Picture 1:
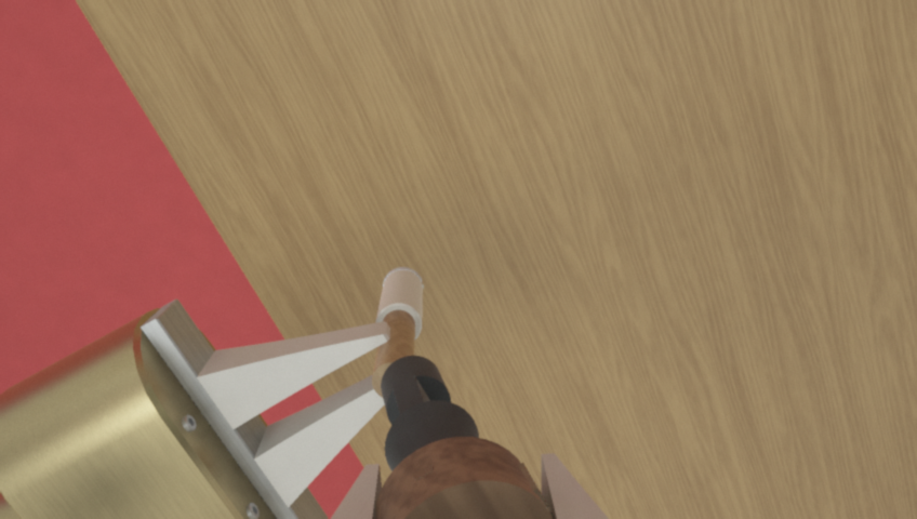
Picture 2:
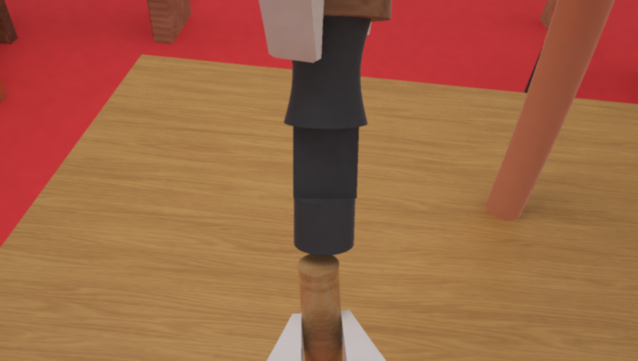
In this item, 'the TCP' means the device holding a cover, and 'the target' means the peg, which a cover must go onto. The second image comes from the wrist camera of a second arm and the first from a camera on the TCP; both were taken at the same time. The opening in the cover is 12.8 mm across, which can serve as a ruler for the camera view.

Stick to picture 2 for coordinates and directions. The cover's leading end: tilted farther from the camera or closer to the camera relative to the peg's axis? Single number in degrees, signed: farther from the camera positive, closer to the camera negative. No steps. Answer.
-9
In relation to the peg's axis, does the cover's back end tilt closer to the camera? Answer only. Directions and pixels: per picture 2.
no
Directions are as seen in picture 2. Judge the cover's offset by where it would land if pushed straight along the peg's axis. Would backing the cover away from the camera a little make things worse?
Yes
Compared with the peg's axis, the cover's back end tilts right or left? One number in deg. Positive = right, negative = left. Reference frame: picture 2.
4
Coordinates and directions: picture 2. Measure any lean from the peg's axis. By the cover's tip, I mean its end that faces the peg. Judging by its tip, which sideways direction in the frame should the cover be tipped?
Right
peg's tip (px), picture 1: [392, 381]
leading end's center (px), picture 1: [411, 383]
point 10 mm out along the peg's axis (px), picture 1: [390, 396]
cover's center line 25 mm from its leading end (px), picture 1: [425, 424]
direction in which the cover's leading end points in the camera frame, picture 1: [-0.22, -0.24, 0.95]
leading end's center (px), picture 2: [323, 243]
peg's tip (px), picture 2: [318, 263]
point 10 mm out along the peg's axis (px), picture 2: [316, 233]
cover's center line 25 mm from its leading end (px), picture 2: [325, 159]
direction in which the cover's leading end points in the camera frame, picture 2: [-0.02, 0.97, 0.25]
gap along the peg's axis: 3.3 mm
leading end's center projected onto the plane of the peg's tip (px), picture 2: [324, 253]
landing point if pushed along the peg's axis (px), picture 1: [411, 378]
